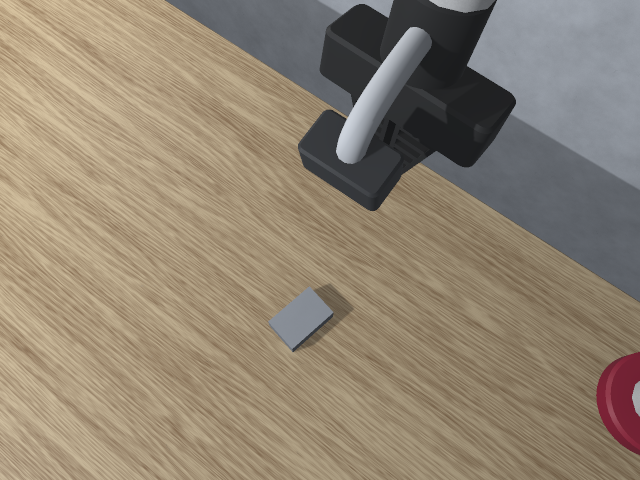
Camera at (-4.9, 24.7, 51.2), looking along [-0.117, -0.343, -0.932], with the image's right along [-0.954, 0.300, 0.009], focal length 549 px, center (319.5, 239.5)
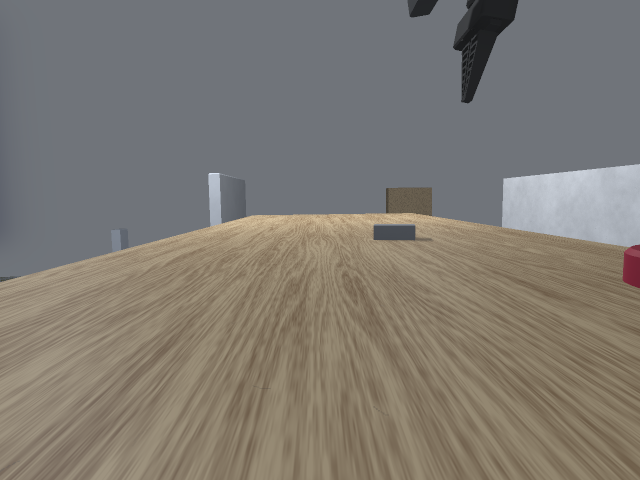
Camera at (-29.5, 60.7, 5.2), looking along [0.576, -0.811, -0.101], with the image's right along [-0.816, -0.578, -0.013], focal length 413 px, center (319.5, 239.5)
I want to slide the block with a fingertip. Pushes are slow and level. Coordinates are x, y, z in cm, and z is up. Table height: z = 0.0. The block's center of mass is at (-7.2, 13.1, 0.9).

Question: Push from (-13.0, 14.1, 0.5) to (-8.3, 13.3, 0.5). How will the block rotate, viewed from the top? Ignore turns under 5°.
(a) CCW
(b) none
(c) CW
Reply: b
